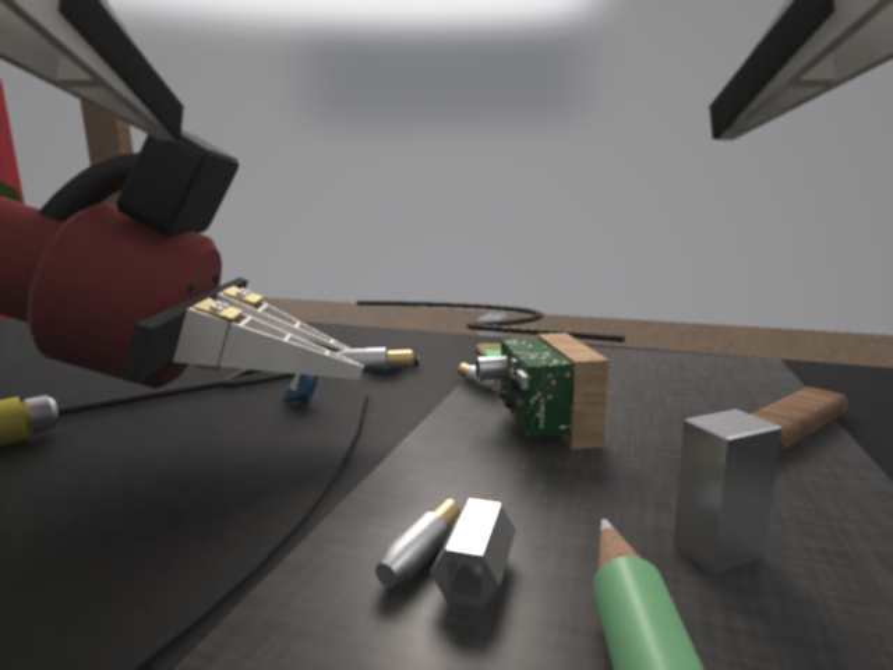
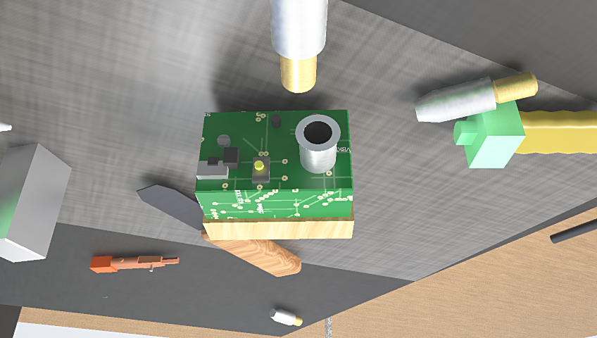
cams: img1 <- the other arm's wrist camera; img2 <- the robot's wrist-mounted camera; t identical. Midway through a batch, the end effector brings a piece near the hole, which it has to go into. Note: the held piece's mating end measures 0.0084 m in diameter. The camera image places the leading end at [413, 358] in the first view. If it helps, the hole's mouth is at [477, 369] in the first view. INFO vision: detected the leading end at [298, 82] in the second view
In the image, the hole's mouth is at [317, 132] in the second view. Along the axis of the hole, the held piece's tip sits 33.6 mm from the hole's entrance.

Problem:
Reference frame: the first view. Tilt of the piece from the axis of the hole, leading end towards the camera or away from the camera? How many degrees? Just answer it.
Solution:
2° towards
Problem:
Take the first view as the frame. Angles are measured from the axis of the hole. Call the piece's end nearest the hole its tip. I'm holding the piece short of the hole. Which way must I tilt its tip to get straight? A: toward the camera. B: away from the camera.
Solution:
B
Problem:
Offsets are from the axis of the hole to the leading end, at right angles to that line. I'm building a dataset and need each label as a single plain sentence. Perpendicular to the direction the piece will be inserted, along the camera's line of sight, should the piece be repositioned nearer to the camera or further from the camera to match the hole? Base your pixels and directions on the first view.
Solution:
It should be repositioned further from the camera.
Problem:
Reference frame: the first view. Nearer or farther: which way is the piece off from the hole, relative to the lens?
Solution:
Nearer
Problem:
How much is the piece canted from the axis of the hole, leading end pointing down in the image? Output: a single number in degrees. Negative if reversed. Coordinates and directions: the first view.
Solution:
1
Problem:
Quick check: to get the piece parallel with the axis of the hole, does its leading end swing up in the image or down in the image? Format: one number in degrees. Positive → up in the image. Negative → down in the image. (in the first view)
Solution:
1
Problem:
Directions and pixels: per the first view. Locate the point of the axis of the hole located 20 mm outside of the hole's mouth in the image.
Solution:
[439, 371]
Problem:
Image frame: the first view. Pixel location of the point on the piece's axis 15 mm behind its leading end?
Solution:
[383, 359]
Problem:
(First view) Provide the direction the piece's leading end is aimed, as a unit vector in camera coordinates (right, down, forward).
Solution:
[0.99, -0.04, 0.10]
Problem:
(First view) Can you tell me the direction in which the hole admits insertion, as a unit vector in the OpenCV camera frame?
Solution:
[0.99, -0.05, 0.13]
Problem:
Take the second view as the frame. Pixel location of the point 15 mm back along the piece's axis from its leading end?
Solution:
[298, 36]
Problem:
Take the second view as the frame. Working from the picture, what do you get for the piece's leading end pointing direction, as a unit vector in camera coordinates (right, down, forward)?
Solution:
[0.00, 0.52, 0.86]
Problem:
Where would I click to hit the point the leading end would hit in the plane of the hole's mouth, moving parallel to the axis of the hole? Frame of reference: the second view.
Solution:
[302, 156]
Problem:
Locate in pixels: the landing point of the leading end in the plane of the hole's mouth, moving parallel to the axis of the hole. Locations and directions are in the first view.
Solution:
[479, 355]
